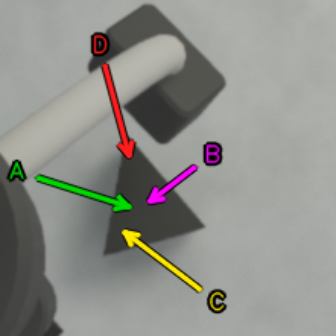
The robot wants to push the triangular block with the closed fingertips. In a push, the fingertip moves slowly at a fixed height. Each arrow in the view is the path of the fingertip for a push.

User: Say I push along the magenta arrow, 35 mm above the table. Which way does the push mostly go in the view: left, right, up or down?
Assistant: left

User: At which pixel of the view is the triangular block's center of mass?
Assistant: (142, 208)

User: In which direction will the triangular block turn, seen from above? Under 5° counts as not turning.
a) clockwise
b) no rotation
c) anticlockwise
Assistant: b
